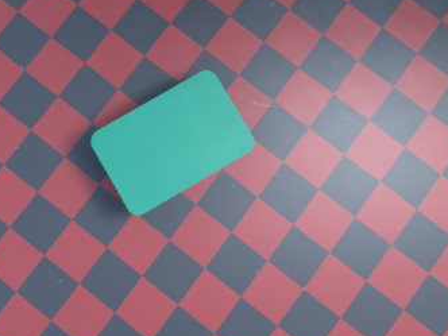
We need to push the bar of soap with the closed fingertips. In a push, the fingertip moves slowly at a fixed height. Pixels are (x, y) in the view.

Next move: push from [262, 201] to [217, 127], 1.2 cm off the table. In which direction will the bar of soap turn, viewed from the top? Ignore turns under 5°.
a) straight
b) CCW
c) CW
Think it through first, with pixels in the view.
In the view, it goes mostly up.
The center of mass is at [170, 142].
The push's line passes right of the center of mass.
Pushing up, right of the center of mass, turns it counterclockwise.
Answer: b
